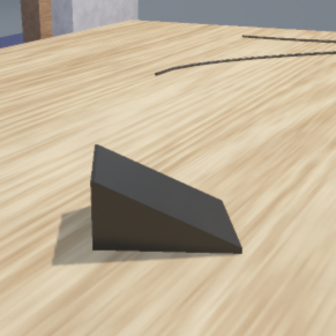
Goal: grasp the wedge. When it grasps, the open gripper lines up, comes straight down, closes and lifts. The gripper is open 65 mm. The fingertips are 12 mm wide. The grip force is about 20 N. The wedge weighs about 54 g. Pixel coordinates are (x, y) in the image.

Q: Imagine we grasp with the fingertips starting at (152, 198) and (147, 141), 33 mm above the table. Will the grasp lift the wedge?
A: No
